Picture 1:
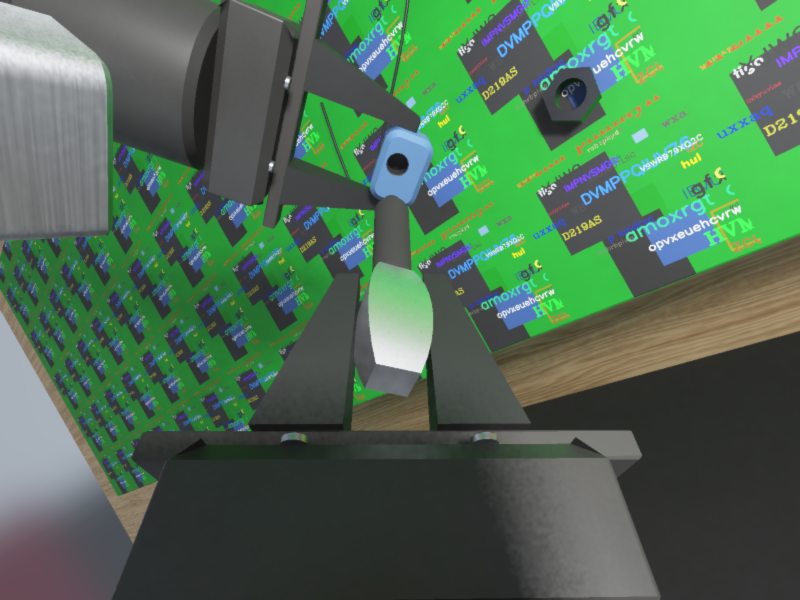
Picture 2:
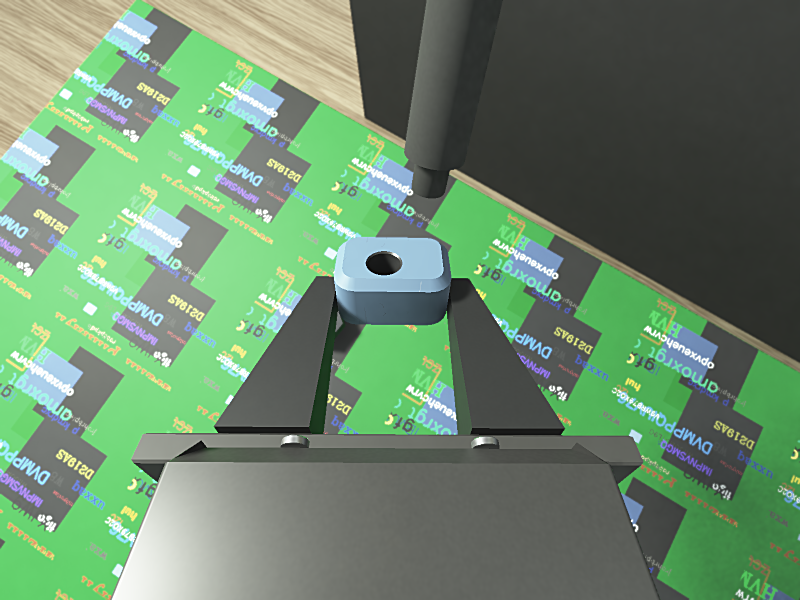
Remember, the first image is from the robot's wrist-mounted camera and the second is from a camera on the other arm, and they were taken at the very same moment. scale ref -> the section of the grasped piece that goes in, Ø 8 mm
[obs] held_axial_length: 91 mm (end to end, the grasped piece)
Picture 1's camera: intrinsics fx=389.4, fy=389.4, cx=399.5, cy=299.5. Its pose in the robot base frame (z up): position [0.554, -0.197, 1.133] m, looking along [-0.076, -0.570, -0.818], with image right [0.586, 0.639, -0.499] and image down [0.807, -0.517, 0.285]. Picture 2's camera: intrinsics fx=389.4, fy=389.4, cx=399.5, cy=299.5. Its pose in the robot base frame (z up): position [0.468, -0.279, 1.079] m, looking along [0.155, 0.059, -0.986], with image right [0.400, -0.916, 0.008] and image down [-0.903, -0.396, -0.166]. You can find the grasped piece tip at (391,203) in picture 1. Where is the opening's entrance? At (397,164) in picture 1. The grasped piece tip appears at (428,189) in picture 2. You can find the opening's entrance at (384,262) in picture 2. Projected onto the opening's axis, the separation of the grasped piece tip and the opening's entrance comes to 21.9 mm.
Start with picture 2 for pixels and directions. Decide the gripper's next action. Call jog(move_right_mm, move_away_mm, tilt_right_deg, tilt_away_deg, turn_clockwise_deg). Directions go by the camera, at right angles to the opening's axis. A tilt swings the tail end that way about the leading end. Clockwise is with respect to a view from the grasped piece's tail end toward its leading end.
jog(-10.3, -1.3, -6, -2, 0)
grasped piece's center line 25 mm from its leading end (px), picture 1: (391,234)
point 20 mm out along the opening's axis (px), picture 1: (398,177)
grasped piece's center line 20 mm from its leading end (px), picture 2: (445,98)
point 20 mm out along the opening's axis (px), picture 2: (383,198)
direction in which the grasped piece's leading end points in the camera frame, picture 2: [-0.12, 0.71, 0.70]
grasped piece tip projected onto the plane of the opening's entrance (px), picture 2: (422,261)
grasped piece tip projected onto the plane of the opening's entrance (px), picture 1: (391,187)
